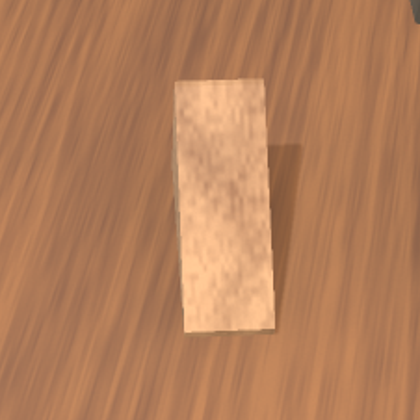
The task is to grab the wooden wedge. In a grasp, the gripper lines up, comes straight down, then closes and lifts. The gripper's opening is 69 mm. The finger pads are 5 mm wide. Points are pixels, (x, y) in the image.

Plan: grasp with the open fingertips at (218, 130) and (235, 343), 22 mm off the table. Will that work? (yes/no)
no
